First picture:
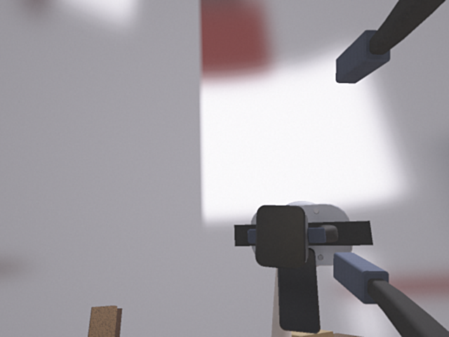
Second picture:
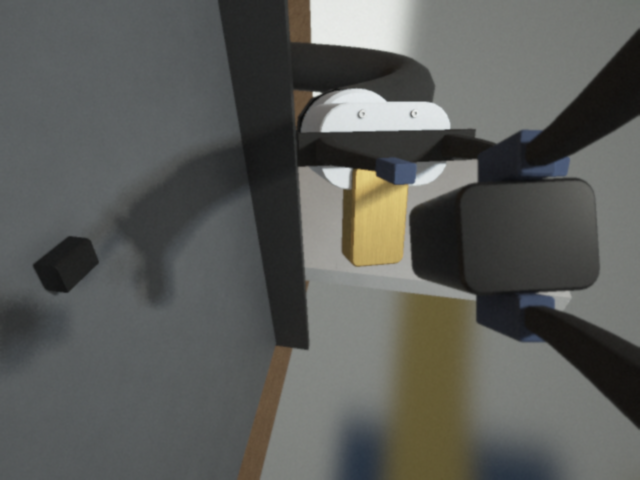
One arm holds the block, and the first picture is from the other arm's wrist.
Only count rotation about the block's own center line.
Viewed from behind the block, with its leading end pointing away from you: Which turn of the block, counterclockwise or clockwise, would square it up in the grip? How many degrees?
clockwise, 4.4 degrees
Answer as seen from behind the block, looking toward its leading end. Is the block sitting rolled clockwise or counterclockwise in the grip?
counterclockwise
